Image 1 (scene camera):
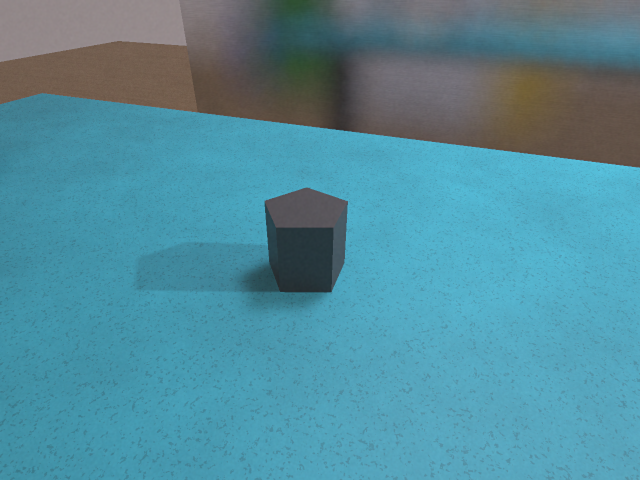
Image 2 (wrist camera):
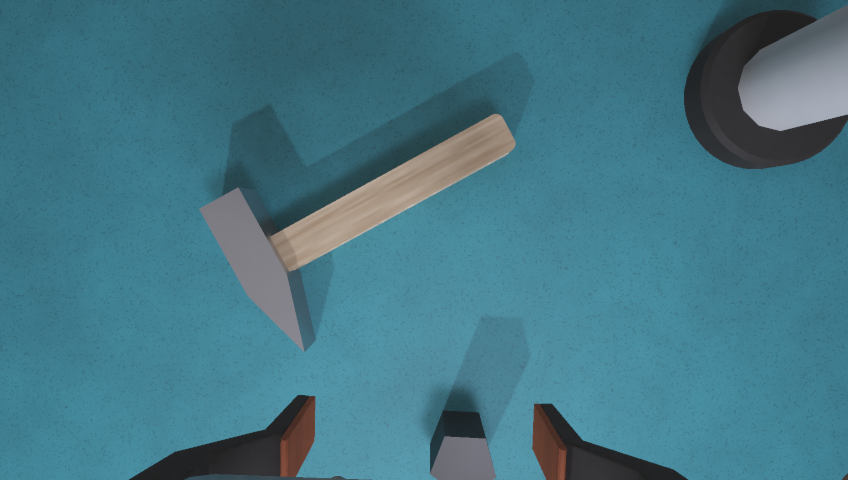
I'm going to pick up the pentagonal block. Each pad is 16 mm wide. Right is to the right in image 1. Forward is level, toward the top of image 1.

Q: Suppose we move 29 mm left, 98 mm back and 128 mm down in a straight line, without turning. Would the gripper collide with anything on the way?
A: Yes.
